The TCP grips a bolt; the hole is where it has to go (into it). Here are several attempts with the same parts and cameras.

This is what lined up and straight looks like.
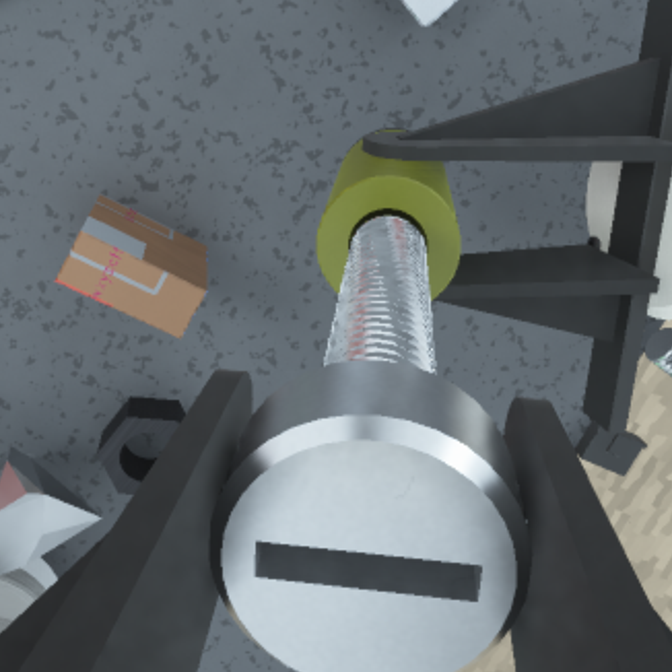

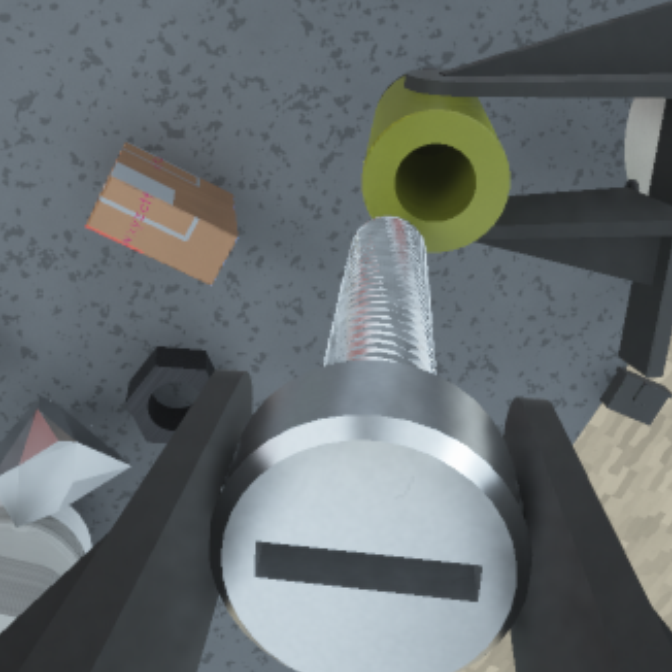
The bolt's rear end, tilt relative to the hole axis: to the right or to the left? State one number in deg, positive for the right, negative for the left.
0
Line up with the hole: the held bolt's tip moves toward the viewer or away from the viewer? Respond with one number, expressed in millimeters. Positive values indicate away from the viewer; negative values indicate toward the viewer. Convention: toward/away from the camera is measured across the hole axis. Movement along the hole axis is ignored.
-13
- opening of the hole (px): [435, 183]
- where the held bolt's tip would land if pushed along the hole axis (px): [388, 243]
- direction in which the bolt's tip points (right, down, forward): [0.10, -0.29, 0.95]

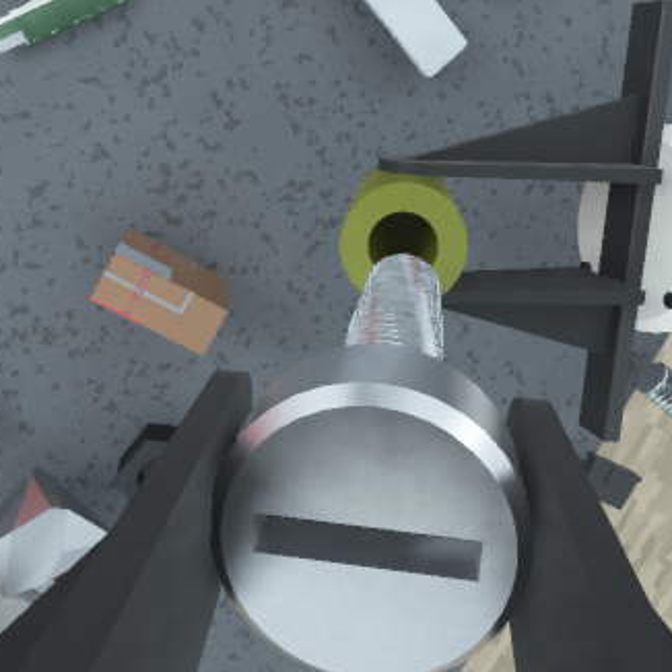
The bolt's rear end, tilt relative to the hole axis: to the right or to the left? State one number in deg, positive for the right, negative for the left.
-2
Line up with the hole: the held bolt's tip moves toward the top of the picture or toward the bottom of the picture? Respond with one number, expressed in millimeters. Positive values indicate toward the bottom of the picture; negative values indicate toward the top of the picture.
-4
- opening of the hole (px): [402, 246]
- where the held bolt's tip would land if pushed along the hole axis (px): [401, 264]
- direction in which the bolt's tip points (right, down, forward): [0.14, -0.18, 0.97]

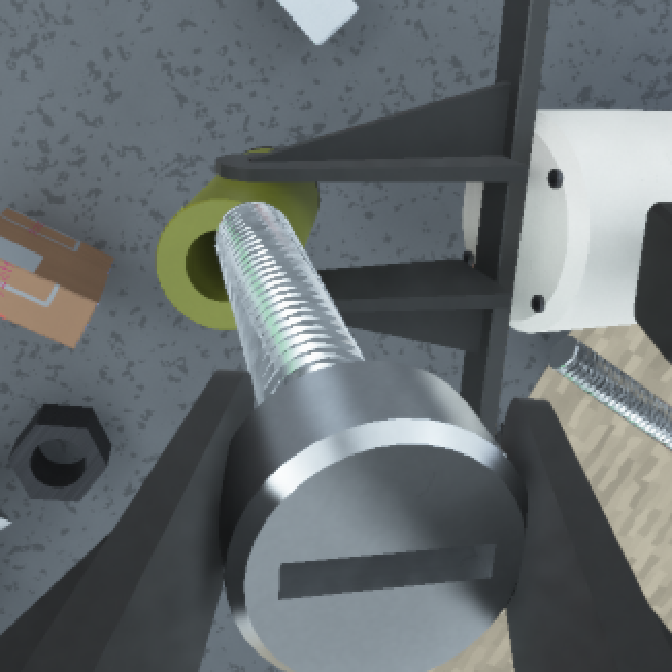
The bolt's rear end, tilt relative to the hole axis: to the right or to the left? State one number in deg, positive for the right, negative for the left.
+17
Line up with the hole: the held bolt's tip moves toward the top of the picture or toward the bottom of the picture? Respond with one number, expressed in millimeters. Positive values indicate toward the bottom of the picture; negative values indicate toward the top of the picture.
+10
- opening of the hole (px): [222, 266]
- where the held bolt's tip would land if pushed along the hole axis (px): [260, 225]
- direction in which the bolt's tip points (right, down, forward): [-0.20, -0.32, 0.93]

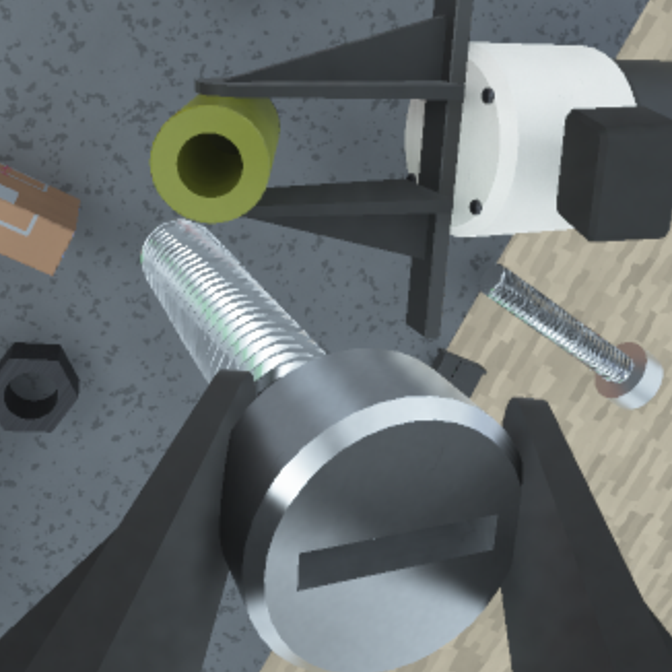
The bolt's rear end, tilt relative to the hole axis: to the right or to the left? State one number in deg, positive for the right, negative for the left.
+21
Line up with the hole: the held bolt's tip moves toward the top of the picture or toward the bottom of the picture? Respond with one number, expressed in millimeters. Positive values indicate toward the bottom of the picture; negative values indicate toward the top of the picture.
-9
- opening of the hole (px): [209, 165]
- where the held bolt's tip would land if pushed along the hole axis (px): [206, 201]
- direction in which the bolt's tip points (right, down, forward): [-0.36, -0.27, 0.90]

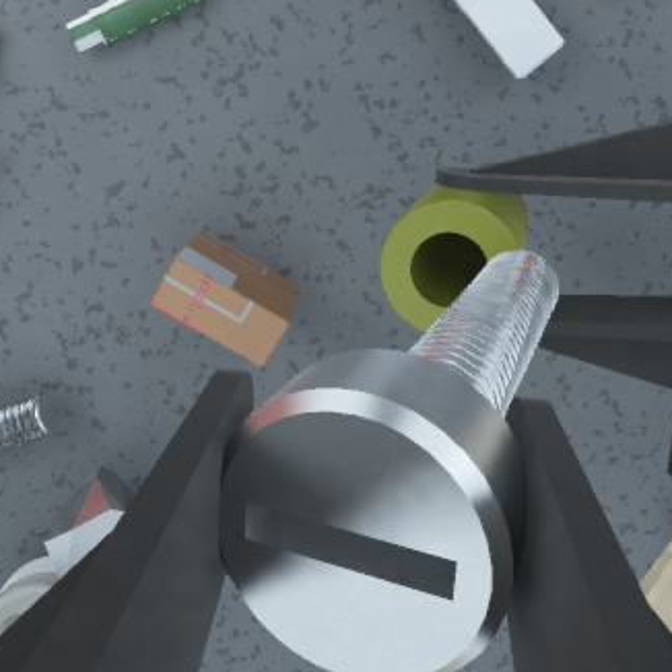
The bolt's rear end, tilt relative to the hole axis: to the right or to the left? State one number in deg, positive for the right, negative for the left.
-7
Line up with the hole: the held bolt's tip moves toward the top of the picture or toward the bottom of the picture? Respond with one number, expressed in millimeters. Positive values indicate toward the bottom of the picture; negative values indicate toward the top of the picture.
-1
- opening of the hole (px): [449, 270]
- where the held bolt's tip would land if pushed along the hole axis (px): [520, 277]
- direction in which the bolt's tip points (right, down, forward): [0.38, -0.20, 0.90]

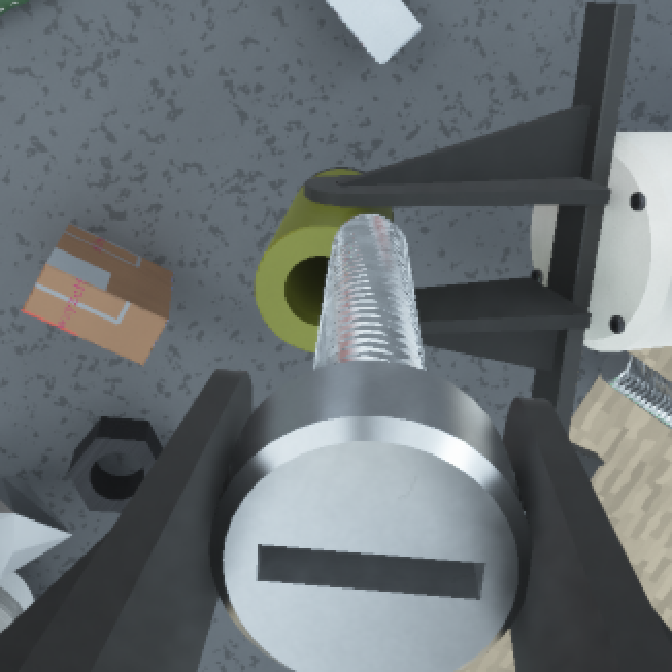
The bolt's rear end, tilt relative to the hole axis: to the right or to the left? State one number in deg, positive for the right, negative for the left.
+2
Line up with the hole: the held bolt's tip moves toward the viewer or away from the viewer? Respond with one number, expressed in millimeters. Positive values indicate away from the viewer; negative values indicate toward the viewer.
+15
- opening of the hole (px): [321, 291]
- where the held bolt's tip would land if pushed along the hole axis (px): [370, 236]
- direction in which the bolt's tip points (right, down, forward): [0.06, -0.29, 0.96]

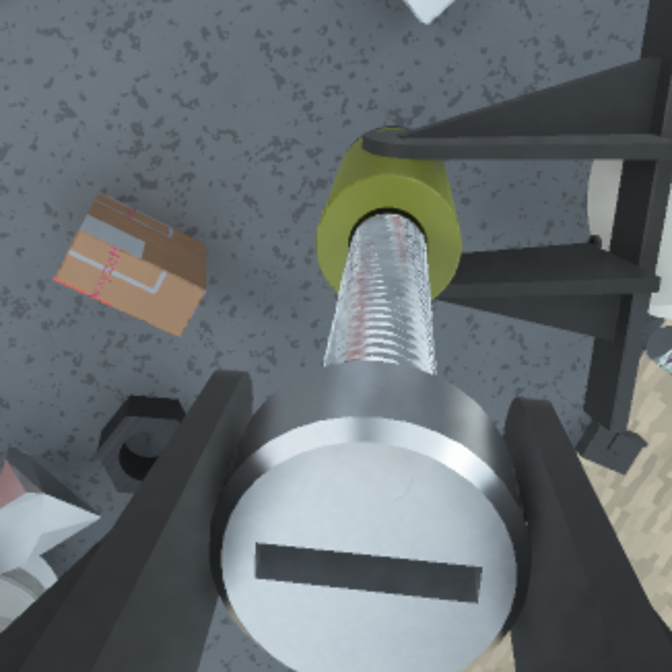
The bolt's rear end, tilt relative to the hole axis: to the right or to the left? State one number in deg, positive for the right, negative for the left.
0
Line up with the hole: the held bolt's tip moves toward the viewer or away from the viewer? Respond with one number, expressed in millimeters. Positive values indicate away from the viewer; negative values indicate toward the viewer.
0
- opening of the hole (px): [387, 246]
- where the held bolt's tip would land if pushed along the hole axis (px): [387, 246]
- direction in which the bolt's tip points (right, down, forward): [0.10, -0.29, 0.95]
